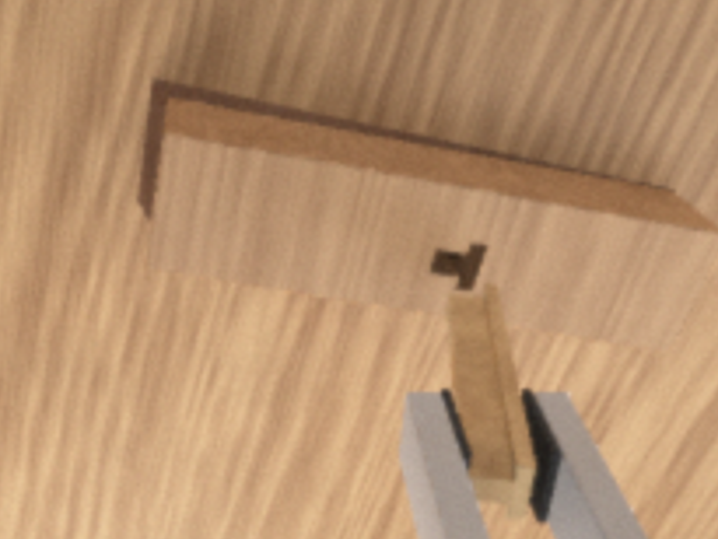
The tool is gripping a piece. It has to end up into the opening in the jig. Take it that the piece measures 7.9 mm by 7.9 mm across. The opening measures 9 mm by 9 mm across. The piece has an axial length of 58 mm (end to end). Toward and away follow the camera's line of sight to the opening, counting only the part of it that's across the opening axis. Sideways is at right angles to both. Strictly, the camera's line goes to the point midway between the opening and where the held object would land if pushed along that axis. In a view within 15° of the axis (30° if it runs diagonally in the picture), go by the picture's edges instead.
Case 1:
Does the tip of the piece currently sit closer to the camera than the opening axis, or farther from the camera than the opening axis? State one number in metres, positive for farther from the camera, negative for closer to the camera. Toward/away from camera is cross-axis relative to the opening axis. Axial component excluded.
0.0026
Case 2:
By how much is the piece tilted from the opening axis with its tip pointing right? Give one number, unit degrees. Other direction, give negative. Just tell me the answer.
8
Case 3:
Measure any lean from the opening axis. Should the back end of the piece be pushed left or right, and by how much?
Right, 8°
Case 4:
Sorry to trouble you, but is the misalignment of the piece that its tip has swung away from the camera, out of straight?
Yes
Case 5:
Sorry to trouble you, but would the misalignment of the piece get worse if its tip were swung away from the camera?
Yes
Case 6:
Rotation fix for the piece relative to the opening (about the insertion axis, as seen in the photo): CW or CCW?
CW
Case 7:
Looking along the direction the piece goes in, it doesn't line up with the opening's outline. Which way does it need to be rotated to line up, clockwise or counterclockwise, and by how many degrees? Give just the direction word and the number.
clockwise 11
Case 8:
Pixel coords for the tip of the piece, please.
(470, 304)
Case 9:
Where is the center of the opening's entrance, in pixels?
(456, 265)
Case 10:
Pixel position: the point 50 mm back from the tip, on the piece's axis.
(492, 458)
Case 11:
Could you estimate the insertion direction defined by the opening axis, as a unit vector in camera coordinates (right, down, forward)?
[-0.03, -0.56, 0.83]
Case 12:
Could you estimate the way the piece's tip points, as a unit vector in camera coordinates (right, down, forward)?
[0.15, -0.53, 0.84]
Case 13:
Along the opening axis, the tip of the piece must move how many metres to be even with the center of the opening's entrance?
0.0106 m
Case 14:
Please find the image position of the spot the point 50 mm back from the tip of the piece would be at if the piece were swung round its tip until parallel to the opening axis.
(561, 469)
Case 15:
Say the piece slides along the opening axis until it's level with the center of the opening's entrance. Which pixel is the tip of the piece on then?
(457, 279)
